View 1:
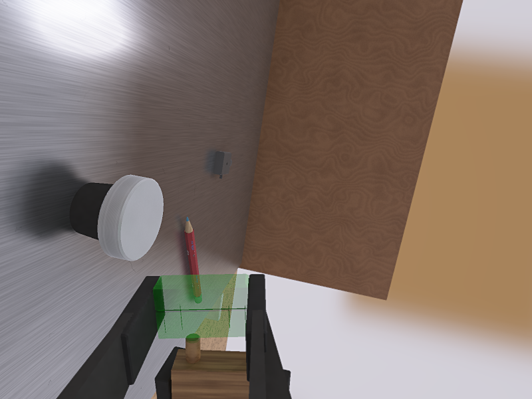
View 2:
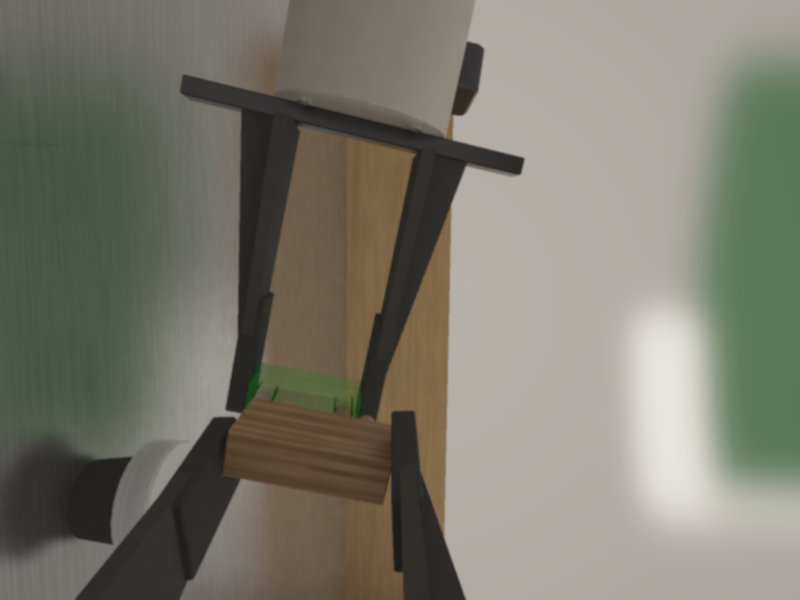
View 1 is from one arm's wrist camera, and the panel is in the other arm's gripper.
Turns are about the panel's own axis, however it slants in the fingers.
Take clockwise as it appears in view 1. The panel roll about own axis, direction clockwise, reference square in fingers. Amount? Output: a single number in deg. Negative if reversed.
-14
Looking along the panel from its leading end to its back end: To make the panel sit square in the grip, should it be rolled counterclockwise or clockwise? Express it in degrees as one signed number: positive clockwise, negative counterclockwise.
14
